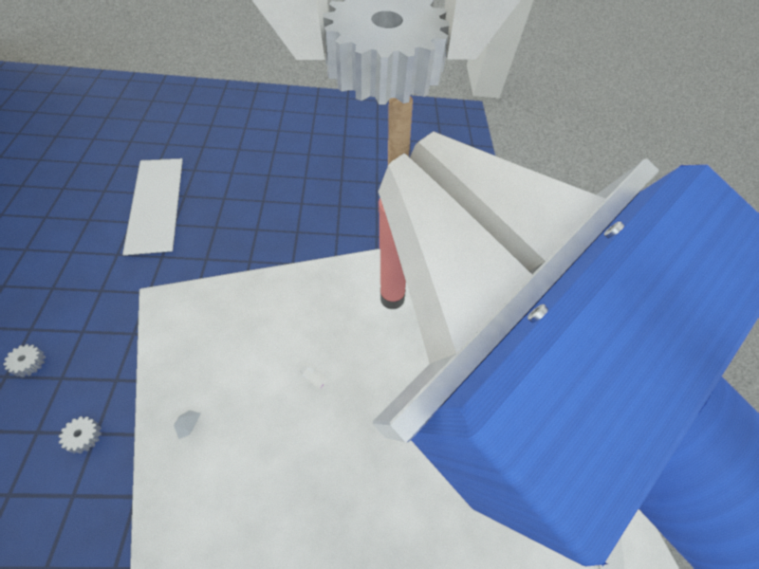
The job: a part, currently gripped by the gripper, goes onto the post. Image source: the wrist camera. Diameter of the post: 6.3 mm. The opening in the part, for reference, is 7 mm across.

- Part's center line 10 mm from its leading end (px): (386, 23)
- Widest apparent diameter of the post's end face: 21 px
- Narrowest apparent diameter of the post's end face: 13 px
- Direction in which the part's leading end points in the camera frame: [-0.04, 0.50, 0.87]
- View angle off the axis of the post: 54°
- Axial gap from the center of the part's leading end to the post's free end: 10.8 mm
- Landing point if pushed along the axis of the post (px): (384, 105)
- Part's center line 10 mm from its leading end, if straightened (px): (384, 23)
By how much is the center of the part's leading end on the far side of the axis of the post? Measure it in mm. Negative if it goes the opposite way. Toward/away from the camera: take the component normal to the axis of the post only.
-2.9
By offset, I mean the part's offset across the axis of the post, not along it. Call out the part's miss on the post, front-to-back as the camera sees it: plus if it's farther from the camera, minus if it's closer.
-2.9 mm
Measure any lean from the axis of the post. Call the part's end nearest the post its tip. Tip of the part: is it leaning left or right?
Left.
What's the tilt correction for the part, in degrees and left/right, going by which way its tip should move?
3° right
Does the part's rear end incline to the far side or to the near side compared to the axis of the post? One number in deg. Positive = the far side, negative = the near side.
0
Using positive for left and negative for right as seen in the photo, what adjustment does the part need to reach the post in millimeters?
-4.2 mm
